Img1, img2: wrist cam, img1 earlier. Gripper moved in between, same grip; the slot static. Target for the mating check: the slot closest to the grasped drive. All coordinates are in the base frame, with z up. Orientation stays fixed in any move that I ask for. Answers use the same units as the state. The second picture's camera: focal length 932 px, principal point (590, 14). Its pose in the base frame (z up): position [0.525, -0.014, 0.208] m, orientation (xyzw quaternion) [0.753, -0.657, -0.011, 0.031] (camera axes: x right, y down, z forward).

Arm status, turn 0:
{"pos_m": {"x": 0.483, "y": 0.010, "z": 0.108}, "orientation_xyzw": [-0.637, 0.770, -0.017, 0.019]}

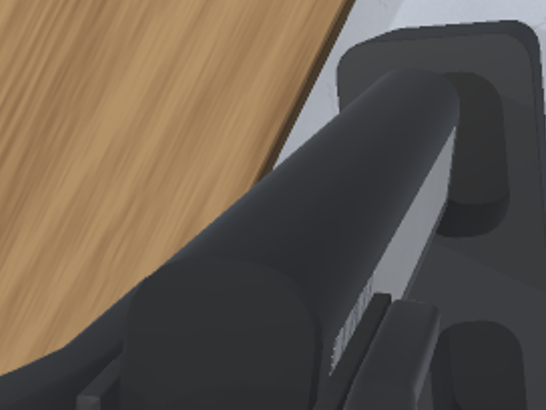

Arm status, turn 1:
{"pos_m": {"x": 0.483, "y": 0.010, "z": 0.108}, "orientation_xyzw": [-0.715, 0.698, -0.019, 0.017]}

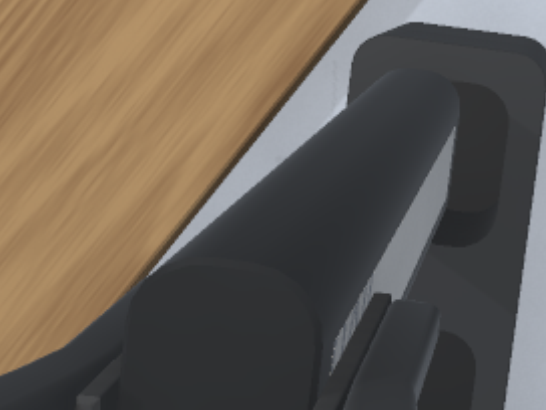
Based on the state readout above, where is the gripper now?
{"x": 0.483, "y": 0.010, "z": 0.108}
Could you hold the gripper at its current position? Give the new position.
{"x": 0.483, "y": 0.010, "z": 0.108}
